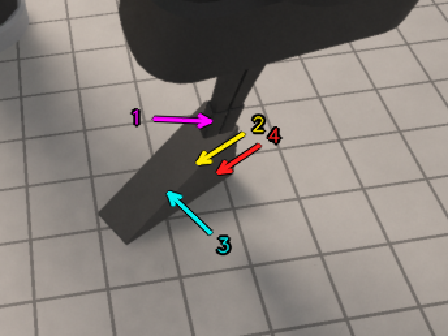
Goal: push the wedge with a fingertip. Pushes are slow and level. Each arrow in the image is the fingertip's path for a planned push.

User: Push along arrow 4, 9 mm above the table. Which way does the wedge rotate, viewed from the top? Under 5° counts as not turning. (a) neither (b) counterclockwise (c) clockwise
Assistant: c

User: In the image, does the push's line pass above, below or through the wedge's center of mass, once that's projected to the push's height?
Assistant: Below it

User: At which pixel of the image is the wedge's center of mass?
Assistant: (183, 168)

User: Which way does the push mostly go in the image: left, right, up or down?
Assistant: left

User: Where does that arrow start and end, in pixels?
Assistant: From (258, 145) to (219, 172)
